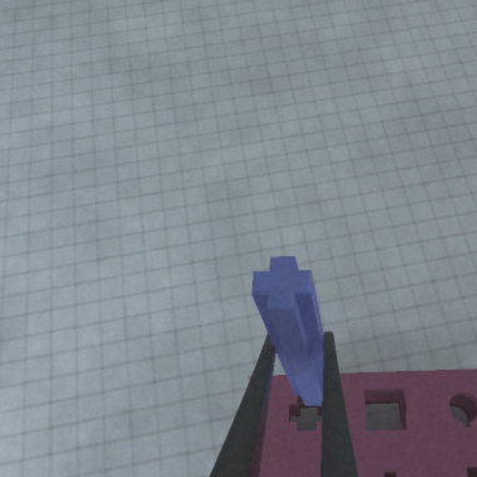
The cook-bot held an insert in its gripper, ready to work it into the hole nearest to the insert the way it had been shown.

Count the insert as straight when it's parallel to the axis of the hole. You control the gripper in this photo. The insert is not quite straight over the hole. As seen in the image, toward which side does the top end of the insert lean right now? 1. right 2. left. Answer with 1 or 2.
2
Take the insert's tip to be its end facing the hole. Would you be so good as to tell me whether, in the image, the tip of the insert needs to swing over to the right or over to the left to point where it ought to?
It needs to swing 3.5° over to the left.
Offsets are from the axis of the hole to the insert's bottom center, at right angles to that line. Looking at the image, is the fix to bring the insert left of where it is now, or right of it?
The fix is to bring it left.
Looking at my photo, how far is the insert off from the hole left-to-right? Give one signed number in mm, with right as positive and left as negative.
+4.7 mm
